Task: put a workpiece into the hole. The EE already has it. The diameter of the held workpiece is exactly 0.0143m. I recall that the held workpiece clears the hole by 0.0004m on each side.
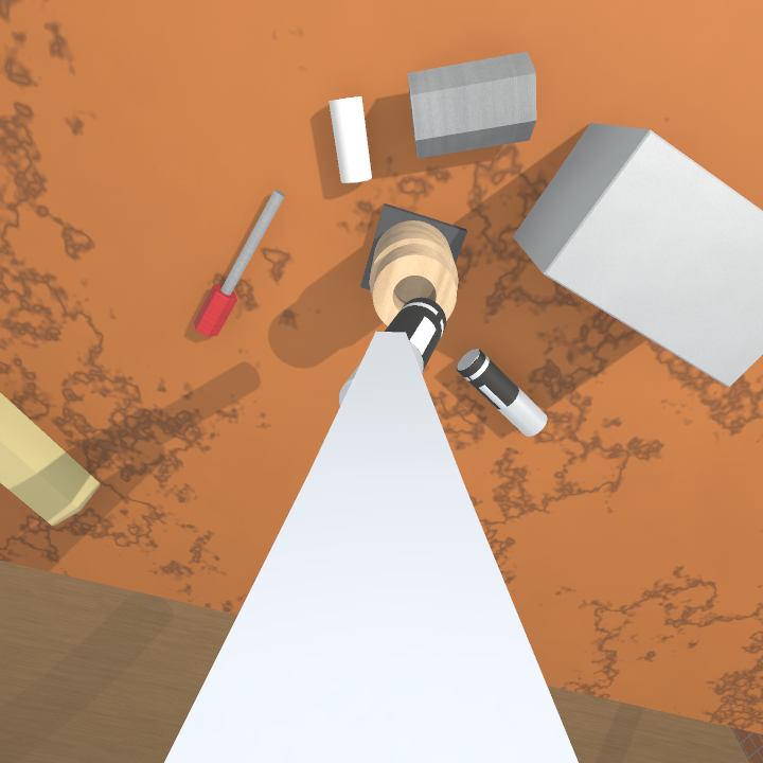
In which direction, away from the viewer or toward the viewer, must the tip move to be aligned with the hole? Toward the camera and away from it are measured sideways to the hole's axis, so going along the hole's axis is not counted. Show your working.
Tip at (423, 319), hole at (414, 296)
Gap along the axis ≈ 26.6 mm
Pushed straight in, it lands at (420, 291)
Its miss has a component of 4.7 px toward the viewer
Scale that way ≈ 2.79 px/mm
Offset = 4.7 / 2.79 = 1.7 mm
Final answer: Away

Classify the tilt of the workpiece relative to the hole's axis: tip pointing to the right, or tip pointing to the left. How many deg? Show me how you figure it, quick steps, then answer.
Tip at (423, 319)
10 mm back along its center line: (414, 333)
If it were straight, that would be at (424, 332)
The difference has a component of 9.7 px to the left
At about 3.55 px/mm, that's 9.7 / 3.55 = 2.7 mm
Its tail end leans asin(2.7 / 10) = 16° that way, so its tip points to the right
Final answer: 16° right
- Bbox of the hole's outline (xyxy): [392, 275, 436, 317]
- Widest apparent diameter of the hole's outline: 44 px
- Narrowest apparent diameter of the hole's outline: 41 px
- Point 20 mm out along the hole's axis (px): (415, 317)
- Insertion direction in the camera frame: [0.04, -0.47, 0.88]
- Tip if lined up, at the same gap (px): (416, 325)
